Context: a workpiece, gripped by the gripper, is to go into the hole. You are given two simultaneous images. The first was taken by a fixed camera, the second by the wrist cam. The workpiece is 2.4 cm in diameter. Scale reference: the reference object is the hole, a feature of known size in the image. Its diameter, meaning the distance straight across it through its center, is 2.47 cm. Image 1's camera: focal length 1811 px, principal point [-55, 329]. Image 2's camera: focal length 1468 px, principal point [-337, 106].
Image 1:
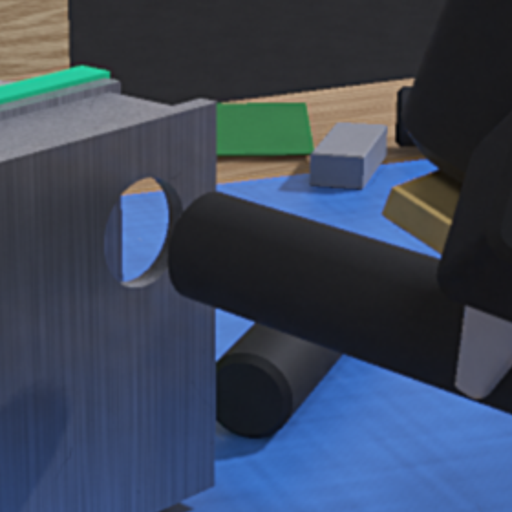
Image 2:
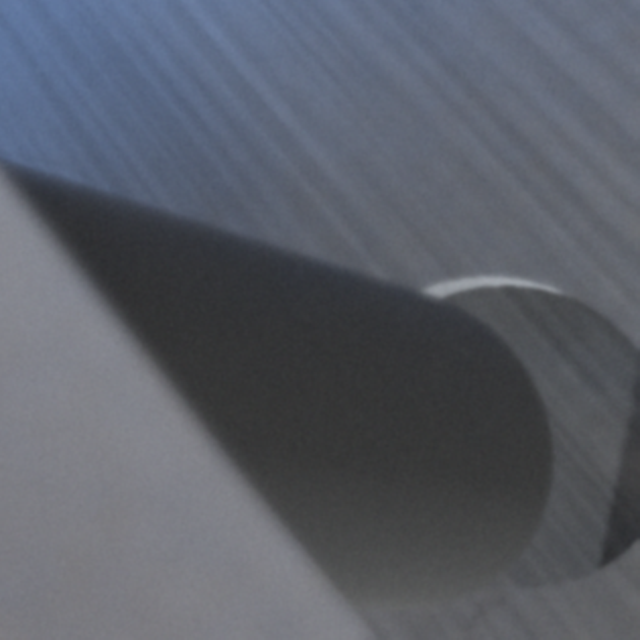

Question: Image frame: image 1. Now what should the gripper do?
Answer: Tilt the workpiece's rear end 4° to the near side, pivoting on its tip. Move the workpiece 1.2 mm toward the bottom of the picture and 4.4 mm to the near side. Then guide it straight in.
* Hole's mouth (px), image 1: [144, 232]
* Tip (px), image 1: [197, 242]
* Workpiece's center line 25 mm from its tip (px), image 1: [290, 273]
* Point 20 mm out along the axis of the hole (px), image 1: [211, 253]
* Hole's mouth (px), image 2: [492, 428]
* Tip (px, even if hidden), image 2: [390, 444]
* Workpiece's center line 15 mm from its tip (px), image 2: [298, 430]
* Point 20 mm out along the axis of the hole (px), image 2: [408, 412]
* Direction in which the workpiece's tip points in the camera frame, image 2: [0.74, 0.21, 0.63]
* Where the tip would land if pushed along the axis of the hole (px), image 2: [438, 451]
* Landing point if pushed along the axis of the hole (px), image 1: [159, 231]
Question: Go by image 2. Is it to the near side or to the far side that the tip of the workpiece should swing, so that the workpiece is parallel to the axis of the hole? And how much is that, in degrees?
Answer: Far side, 5°
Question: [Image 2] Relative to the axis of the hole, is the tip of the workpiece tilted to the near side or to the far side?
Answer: Near side
